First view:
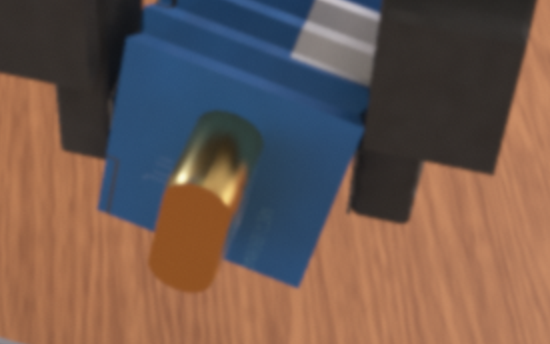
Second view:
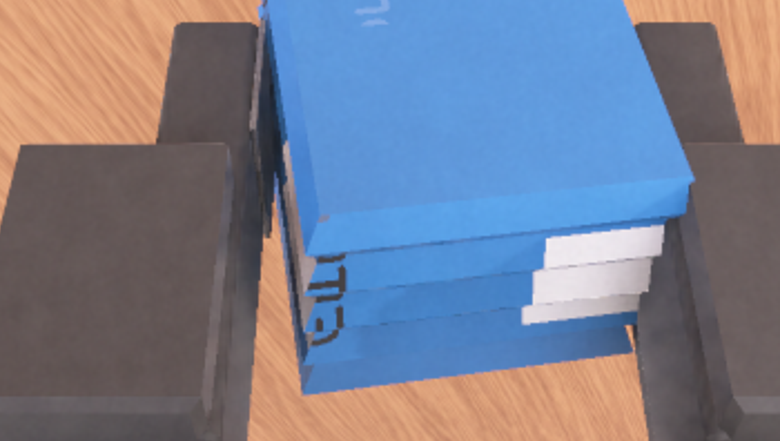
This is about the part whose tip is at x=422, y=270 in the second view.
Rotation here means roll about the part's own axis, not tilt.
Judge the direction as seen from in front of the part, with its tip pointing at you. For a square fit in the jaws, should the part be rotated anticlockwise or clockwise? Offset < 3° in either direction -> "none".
anticlockwise

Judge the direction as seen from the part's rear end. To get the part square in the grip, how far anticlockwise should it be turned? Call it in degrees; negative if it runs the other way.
-10

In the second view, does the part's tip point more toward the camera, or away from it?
away
